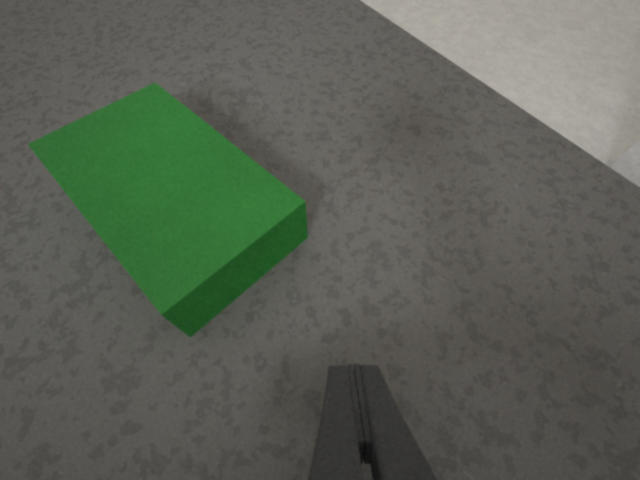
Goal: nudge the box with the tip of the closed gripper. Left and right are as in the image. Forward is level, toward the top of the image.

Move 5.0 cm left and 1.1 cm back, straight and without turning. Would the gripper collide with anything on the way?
No.

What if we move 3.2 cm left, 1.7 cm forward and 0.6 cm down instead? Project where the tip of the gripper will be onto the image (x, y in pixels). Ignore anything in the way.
[259, 325]

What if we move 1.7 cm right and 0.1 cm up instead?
[410, 372]

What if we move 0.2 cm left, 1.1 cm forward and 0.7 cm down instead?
[342, 341]
